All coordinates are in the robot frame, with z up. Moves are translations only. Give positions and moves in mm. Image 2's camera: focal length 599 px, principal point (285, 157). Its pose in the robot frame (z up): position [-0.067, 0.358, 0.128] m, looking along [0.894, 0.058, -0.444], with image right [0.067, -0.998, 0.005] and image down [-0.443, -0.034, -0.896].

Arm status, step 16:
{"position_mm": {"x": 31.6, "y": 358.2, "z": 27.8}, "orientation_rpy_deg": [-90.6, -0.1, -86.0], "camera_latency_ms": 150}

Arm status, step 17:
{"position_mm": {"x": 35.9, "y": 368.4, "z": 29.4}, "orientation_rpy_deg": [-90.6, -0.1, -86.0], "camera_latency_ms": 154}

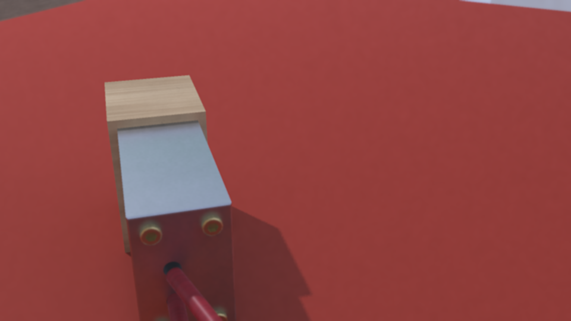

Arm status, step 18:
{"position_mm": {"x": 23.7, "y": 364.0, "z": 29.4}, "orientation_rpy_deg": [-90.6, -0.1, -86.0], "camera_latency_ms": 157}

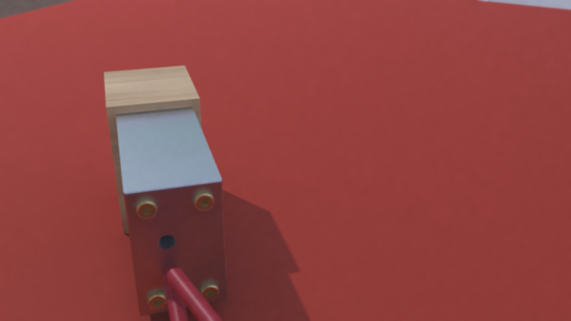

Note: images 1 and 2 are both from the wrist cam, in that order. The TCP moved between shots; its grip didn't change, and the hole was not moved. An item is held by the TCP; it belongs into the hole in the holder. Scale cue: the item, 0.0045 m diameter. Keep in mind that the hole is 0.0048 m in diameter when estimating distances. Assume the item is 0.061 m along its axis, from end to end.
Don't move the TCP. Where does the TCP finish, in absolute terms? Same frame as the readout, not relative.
{"x": 23.7, "y": 364.0, "z": 29.4}
